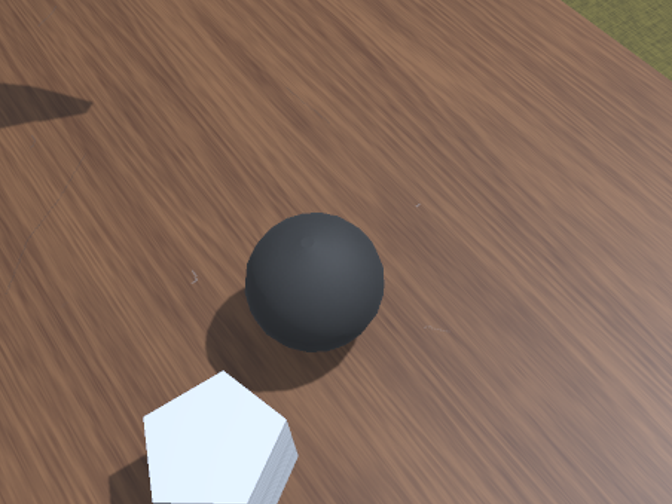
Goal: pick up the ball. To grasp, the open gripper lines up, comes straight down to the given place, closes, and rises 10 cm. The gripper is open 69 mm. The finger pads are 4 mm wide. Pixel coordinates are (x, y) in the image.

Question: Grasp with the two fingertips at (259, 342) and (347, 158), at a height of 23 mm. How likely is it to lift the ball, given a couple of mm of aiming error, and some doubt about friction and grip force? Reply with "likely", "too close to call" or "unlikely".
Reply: too close to call
